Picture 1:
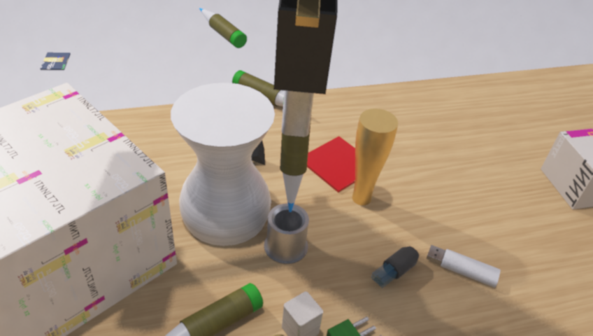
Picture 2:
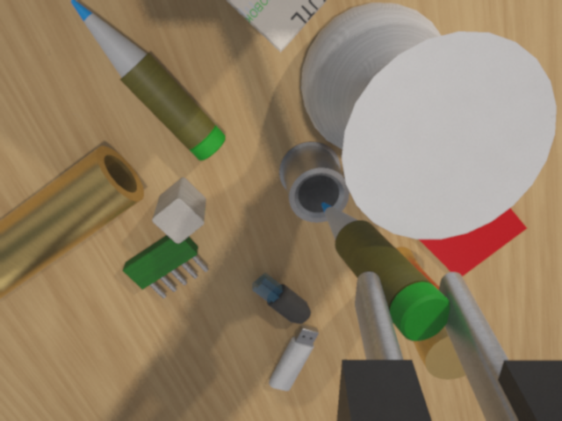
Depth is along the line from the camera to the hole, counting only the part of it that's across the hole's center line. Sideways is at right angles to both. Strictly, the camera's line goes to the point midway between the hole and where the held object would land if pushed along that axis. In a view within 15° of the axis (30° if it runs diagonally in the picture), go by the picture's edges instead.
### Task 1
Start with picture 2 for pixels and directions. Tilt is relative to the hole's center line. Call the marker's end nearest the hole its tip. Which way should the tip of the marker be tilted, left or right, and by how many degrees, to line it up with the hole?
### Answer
Right, 11.7 degrees
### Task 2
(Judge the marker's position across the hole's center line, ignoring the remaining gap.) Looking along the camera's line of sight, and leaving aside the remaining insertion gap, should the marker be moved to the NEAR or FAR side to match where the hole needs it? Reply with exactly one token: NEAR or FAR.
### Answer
NEAR
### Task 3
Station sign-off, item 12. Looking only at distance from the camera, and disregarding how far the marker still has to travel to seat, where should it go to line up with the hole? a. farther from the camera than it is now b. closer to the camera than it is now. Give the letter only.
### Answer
b
